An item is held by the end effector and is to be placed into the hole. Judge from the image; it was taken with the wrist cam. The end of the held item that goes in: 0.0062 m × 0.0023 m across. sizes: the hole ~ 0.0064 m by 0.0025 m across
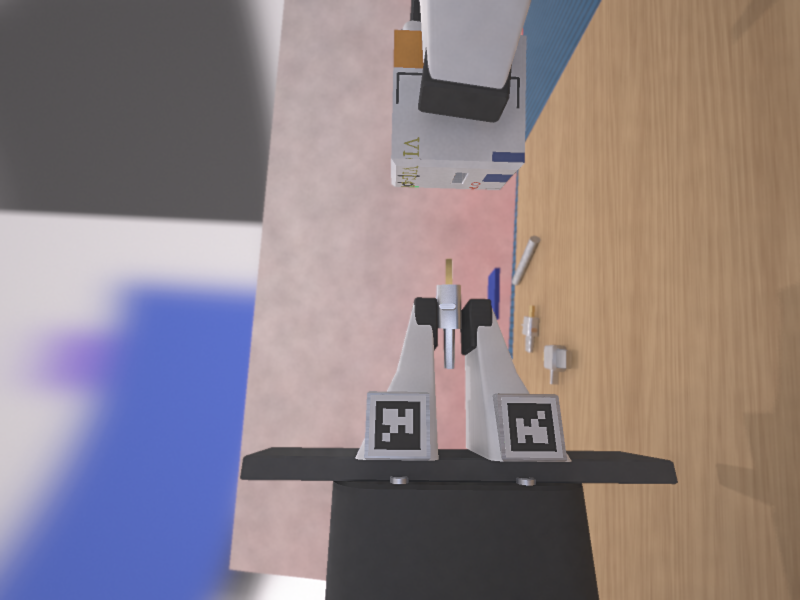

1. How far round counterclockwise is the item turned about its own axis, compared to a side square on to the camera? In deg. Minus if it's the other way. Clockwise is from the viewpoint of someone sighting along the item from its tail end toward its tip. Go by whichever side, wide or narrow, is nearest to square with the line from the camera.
2
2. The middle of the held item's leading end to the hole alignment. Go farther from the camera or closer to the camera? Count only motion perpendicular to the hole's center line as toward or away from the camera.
closer
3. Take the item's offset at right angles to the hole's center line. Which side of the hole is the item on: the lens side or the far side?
the far side
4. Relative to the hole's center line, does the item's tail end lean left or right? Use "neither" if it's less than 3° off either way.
neither
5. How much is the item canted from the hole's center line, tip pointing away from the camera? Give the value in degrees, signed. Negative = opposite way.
2
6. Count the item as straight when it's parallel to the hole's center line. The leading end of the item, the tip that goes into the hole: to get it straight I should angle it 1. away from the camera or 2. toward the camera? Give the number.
2
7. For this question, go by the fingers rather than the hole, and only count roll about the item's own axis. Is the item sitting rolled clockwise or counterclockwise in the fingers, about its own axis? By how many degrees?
12° counterclockwise
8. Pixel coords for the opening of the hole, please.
(459, 178)
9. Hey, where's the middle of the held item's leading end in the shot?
(448, 260)
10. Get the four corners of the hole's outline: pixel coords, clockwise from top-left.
(456, 173), (467, 173), (461, 184), (451, 183)
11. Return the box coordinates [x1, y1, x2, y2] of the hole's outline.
[451, 173, 467, 184]
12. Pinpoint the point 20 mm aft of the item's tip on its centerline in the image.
(449, 316)
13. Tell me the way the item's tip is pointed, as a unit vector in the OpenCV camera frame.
[0.00, -1.00, 0.07]
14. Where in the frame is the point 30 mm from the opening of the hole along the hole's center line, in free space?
(457, 304)
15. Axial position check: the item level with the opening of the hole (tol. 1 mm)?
no
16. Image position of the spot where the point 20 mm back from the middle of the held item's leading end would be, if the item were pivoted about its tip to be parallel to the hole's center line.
(447, 316)
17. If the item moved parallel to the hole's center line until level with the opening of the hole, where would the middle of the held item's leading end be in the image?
(449, 221)
